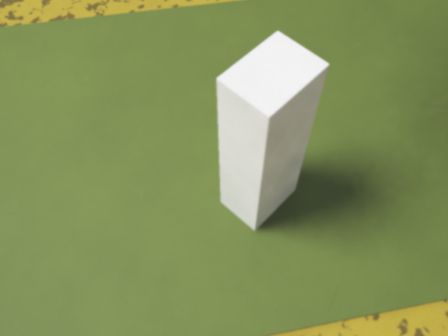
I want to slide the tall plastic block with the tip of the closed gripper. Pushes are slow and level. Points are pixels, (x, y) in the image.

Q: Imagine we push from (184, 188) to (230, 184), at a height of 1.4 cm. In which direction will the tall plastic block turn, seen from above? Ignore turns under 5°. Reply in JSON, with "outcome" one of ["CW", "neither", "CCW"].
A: {"outcome": "neither"}
